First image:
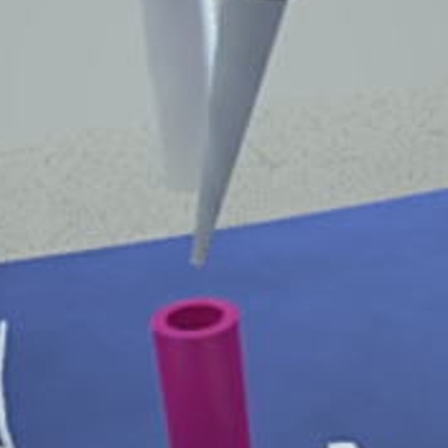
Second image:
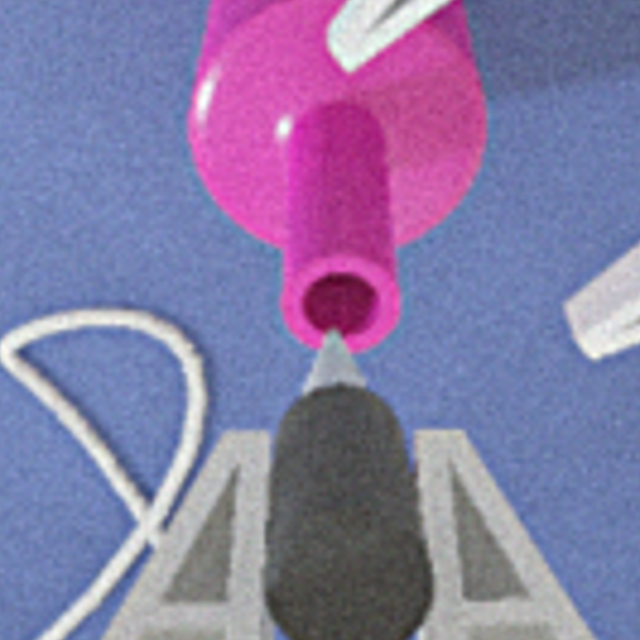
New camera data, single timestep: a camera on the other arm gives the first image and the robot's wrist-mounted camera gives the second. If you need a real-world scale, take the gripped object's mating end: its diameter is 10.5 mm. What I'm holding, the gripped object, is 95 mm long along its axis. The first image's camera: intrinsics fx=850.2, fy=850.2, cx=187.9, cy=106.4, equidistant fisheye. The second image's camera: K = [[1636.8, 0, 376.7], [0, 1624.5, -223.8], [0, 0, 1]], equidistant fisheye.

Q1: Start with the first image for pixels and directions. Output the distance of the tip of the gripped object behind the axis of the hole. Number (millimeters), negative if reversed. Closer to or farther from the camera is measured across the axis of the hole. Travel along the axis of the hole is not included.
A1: 0.1
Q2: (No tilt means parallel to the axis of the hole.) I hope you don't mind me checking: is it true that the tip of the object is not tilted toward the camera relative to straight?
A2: Yes
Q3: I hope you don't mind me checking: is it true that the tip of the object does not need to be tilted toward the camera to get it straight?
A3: No
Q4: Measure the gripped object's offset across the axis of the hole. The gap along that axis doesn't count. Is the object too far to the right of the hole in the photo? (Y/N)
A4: Y
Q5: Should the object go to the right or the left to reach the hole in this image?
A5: The left
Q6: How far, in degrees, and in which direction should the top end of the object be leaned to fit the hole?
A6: 15° to the left
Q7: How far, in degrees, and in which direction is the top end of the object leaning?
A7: 15° to the right
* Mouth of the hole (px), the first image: (194, 317)
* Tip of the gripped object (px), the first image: (197, 262)
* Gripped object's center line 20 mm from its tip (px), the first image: (218, 164)
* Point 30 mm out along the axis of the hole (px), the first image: (175, 159)
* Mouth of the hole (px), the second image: (340, 305)
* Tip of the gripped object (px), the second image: (333, 339)
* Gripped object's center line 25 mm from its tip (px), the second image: (335, 382)
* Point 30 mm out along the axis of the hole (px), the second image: (343, 430)
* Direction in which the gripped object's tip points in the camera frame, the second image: [-0.04, 0.14, 0.99]
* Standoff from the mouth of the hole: 10.7 mm
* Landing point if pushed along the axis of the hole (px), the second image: (332, 298)
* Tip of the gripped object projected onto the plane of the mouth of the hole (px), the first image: (203, 315)
